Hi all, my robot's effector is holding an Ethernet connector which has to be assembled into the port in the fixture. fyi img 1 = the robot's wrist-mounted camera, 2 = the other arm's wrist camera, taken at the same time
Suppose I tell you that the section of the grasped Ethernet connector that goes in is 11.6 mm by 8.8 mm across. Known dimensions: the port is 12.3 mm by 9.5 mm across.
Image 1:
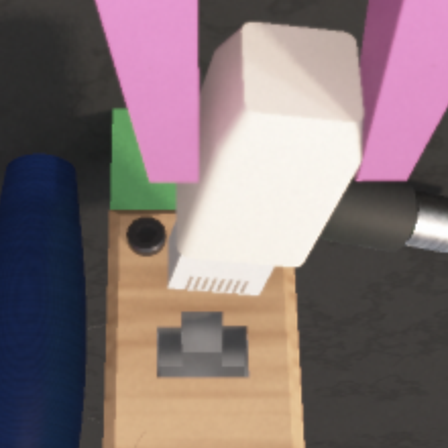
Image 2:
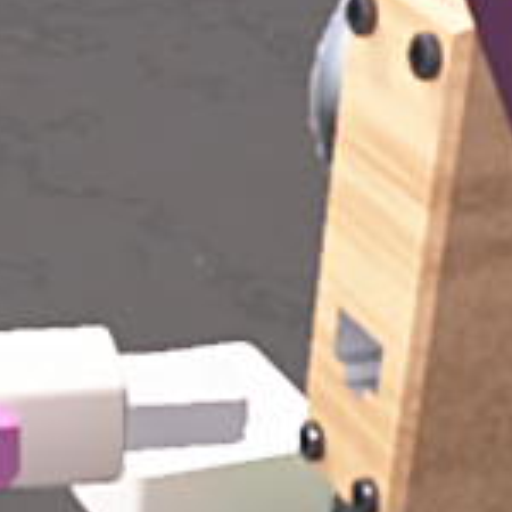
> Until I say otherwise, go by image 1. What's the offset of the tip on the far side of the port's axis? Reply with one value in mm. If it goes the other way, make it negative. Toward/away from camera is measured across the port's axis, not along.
+5
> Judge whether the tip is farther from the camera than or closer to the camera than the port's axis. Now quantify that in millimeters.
5 mm farther
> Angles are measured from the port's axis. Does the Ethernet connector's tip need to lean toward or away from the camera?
It needs to lean away from the camera.
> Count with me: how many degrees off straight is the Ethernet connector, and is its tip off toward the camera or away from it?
2.3 degrees, toward the camera.
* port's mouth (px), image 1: (202, 351)
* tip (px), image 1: (212, 269)
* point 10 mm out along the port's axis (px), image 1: (202, 322)
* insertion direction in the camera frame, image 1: [0.04, 0.54, 0.84]
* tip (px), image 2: (238, 397)
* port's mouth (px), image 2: (357, 351)
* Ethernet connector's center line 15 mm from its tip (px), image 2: (115, 405)
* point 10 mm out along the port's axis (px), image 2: (285, 360)
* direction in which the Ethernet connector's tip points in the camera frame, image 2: [0.94, -0.07, 0.34]
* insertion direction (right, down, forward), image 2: [0.85, -0.14, 0.51]
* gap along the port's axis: 15 mm
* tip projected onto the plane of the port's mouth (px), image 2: (348, 381)
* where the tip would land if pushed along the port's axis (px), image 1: (211, 317)
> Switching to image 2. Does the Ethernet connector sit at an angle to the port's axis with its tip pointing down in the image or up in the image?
down
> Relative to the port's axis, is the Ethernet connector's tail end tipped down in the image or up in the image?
up
